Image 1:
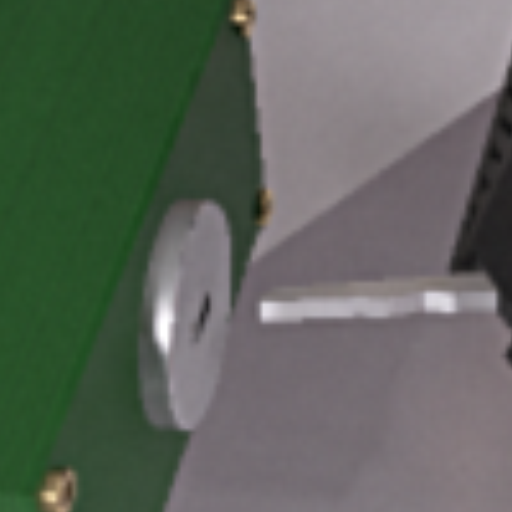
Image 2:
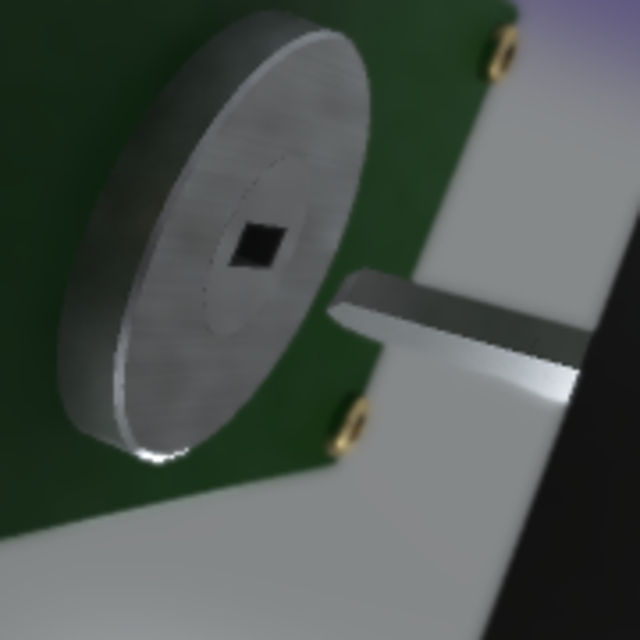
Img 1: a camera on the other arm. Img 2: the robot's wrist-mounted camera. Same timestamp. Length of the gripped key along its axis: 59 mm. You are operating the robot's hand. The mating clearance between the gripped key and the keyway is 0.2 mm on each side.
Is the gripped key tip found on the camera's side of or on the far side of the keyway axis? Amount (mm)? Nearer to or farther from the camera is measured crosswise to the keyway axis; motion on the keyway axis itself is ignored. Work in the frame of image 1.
0.3 mm to the far side
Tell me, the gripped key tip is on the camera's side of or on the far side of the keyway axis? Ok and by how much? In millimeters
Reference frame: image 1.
0.3 mm to the far side
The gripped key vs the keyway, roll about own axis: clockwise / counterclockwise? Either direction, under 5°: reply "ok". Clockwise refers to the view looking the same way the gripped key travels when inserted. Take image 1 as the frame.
clockwise
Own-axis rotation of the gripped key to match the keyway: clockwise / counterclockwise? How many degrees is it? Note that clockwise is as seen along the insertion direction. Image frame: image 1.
23° counterclockwise
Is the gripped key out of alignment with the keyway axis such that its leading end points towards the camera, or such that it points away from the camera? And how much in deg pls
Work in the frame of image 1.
21° towards
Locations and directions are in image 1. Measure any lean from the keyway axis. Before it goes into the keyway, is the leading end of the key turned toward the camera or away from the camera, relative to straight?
toward
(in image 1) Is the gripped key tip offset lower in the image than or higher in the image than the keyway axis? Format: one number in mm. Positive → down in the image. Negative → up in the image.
-1.9
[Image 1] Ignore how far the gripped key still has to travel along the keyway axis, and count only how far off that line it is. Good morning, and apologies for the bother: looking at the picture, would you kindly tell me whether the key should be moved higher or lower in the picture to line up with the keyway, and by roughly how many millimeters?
Lower, by 1.9 mm
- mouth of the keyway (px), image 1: (203, 315)
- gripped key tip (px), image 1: (260, 307)
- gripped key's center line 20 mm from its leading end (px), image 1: (407, 296)
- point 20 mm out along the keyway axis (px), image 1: (351, 331)
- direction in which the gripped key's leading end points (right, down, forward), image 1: [-0.97, 0.07, -0.23]
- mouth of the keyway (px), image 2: (258, 246)
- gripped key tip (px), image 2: (344, 301)
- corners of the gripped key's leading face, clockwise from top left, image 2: (346, 276), (361, 292), (341, 325), (326, 310)
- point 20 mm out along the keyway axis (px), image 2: (530, 356)
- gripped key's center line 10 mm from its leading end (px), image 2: (463, 335)
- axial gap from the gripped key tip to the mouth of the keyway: 7.5 mm
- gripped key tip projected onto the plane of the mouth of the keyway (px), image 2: (242, 259)
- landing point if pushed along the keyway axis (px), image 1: (205, 302)
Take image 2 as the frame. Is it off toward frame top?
No
